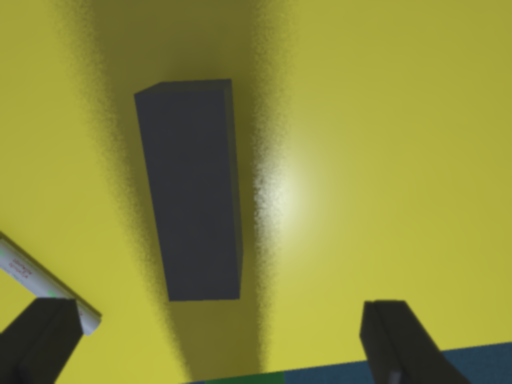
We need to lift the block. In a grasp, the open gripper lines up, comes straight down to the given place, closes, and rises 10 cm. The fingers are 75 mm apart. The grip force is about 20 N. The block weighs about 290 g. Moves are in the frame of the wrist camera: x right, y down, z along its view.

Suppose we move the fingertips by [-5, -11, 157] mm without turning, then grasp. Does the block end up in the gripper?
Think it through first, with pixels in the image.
Open fingertips: [181, 223] and [288, 224]
Their height above the table: 16 mm
Way in: a finger hits the block at [166, 261].
Answer: No

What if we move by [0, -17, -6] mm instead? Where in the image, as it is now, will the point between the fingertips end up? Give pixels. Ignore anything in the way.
[218, 256]

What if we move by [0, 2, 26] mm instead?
[228, 295]

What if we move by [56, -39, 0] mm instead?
[429, 171]

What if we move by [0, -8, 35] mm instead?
[229, 261]

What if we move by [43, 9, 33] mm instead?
[350, 309]

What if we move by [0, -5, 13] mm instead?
[224, 285]

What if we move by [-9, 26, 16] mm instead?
[198, 382]
